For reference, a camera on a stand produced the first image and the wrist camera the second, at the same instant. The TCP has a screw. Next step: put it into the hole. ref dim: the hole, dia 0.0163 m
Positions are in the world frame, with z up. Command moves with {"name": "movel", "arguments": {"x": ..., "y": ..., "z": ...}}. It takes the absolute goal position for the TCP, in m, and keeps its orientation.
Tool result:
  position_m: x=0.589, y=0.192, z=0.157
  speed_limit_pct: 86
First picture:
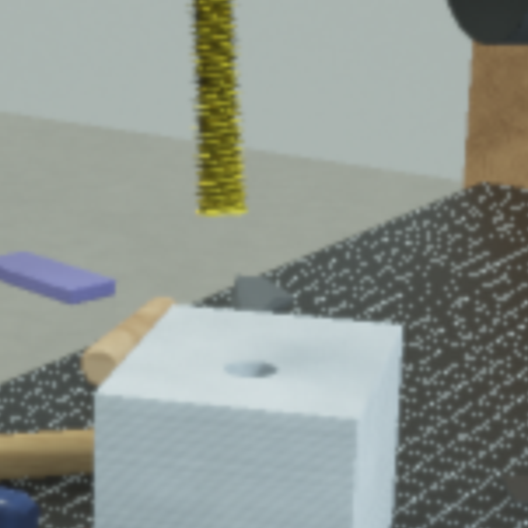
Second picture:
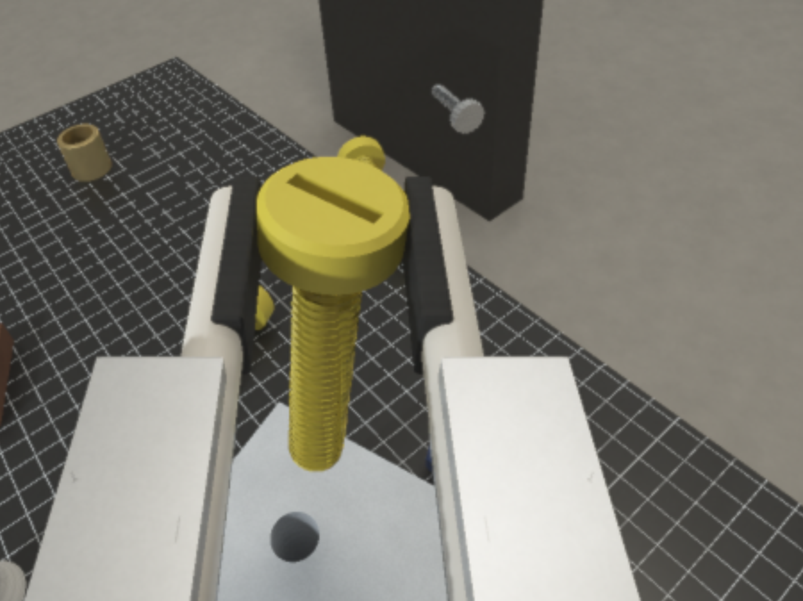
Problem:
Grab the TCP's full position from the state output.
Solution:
x=0.589, y=0.192, z=0.157
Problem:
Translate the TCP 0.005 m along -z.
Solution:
{"name": "movel", "arguments": {"x": 0.589, "y": 0.192, "z": 0.152}}
